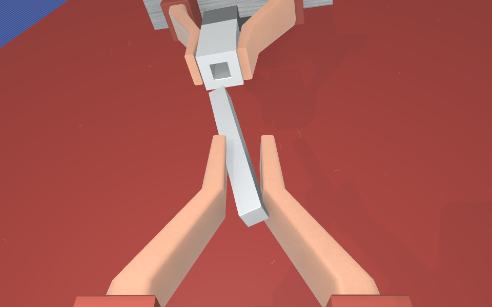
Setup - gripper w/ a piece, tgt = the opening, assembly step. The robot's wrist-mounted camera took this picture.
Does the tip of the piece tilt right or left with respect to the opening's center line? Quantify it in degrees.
12° left

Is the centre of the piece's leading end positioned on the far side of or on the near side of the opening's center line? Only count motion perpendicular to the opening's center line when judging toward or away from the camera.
Far side

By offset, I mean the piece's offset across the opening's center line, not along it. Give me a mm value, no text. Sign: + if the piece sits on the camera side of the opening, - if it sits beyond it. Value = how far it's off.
-1.5

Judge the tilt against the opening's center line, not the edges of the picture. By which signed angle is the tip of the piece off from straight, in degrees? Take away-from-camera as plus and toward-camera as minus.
+4°

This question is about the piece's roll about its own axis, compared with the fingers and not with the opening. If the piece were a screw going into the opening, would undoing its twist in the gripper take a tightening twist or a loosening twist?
It would take a tightening twist of 23 degrees.

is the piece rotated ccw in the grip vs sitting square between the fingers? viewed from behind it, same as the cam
yes

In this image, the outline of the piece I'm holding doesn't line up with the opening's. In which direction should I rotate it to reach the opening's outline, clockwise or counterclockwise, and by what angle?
Clockwise, 12°.

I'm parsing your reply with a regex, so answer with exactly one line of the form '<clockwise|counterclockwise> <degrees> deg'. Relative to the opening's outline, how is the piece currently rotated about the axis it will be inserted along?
counterclockwise 12 deg
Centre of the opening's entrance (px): (220,71)
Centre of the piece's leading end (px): (219,95)
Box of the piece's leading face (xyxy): [208, 85, 230, 104]
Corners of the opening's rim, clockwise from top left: (209,65), (227,62), (231,77), (214,80)
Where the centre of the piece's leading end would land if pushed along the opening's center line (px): (221,74)
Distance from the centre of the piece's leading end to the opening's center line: 1.6 mm
